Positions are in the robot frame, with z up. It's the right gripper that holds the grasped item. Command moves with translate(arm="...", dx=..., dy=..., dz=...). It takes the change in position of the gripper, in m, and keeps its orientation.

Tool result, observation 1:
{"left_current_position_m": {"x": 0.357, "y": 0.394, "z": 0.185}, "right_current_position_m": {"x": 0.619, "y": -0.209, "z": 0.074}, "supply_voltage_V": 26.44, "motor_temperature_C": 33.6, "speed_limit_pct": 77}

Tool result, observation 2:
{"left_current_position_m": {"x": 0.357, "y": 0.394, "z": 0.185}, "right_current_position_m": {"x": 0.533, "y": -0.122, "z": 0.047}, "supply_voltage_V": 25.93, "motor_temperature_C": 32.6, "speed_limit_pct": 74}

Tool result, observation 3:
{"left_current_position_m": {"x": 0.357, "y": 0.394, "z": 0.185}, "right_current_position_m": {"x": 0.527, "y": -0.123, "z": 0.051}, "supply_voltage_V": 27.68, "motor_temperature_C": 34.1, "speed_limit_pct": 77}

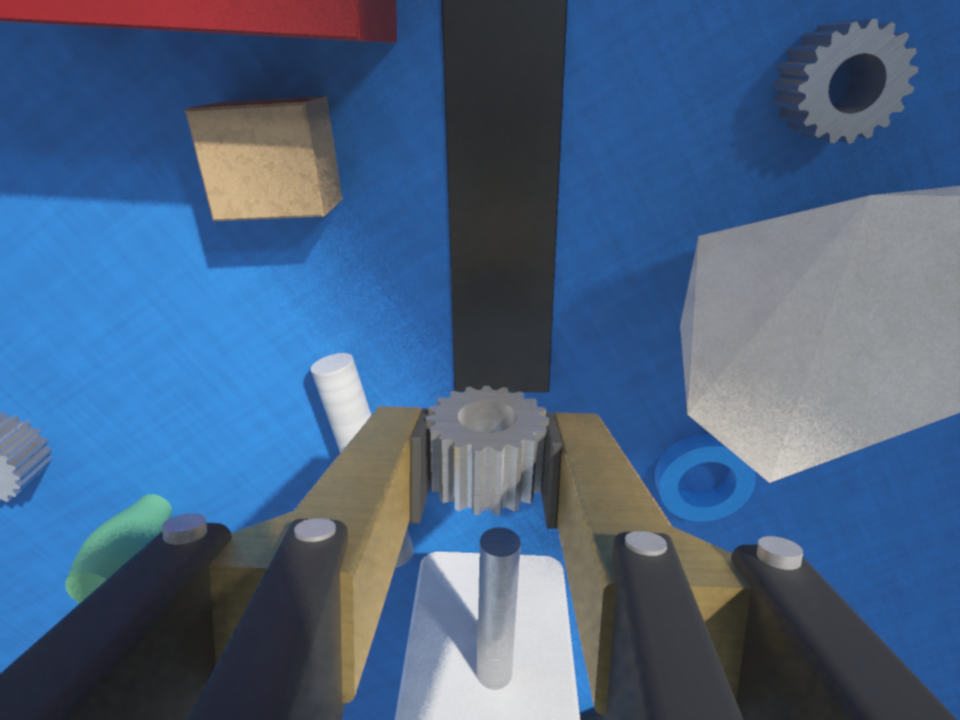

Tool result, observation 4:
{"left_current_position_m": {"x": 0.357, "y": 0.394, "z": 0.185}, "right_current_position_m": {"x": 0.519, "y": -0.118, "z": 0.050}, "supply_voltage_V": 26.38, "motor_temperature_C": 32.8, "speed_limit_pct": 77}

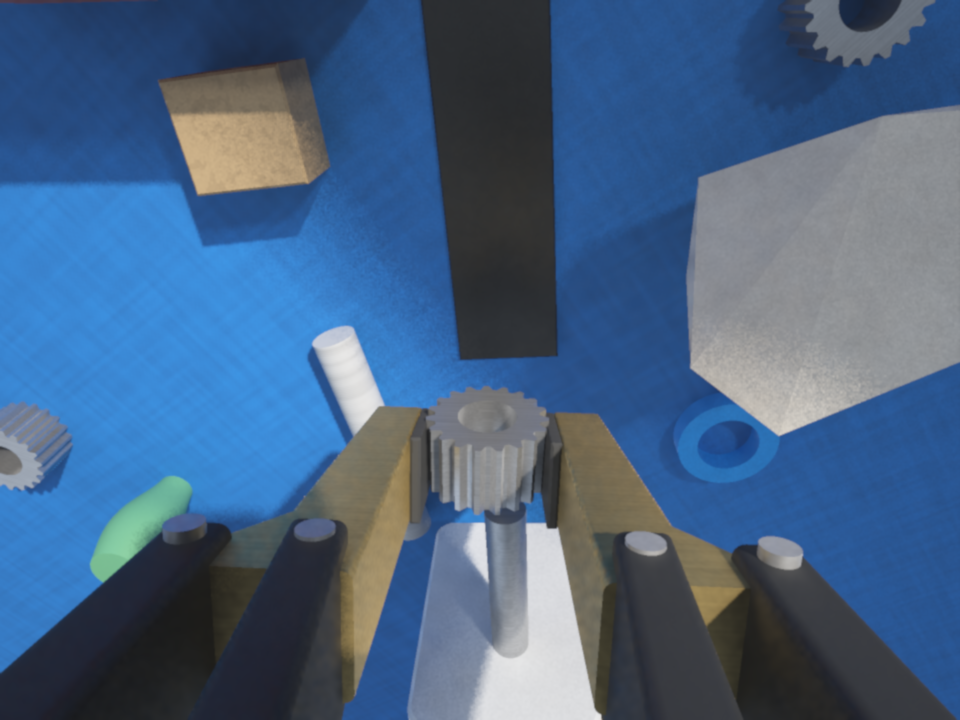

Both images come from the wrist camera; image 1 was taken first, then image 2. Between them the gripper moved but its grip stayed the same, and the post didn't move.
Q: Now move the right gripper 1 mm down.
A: translate(arm="right", dx=0.000, dy=0.000, dz=-0.001)
